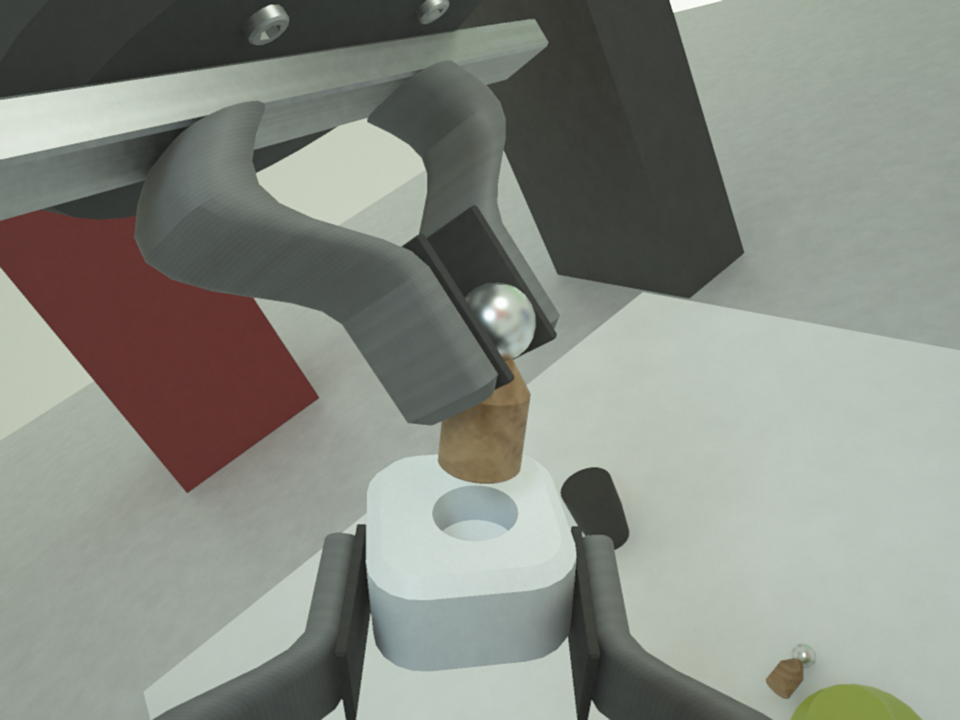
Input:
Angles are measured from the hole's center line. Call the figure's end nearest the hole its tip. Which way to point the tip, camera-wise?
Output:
Away from the camera.

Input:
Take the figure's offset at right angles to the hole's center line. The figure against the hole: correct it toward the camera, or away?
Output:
toward the camera

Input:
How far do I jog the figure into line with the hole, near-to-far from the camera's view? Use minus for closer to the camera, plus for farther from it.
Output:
-3 mm

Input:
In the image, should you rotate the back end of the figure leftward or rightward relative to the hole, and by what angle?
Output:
Leftward, 6°
